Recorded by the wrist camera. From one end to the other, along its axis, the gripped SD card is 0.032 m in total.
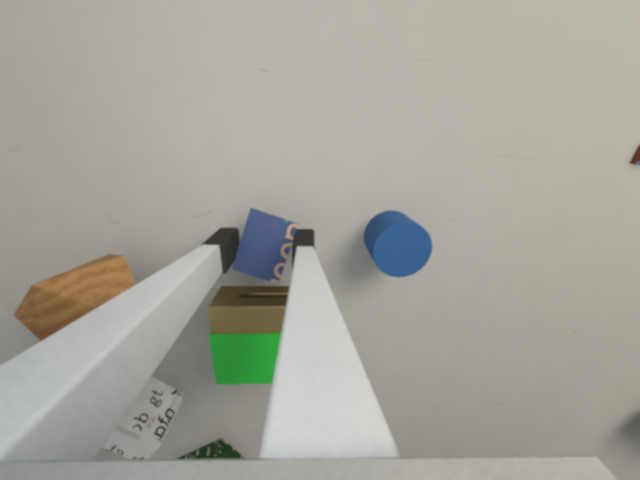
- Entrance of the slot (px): [262, 295]
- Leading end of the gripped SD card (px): [255, 276]
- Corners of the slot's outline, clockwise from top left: [238, 293], [287, 293], [286, 297], [237, 297]
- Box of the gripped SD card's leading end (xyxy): [231, 268, 278, 284]
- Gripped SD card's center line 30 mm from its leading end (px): [273, 219]
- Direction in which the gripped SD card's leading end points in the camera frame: [-0.33, 0.93, 0.15]
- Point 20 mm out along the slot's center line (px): [260, 260]
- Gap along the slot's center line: 0.0122 m
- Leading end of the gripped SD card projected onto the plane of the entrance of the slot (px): [257, 297]
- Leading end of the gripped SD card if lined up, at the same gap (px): [261, 274]
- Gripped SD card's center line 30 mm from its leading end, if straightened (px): [251, 218]
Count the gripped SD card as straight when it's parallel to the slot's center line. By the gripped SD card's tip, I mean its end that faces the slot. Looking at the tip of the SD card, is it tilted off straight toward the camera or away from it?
Toward
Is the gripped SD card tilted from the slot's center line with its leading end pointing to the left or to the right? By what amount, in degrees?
Left, 20.0 degrees
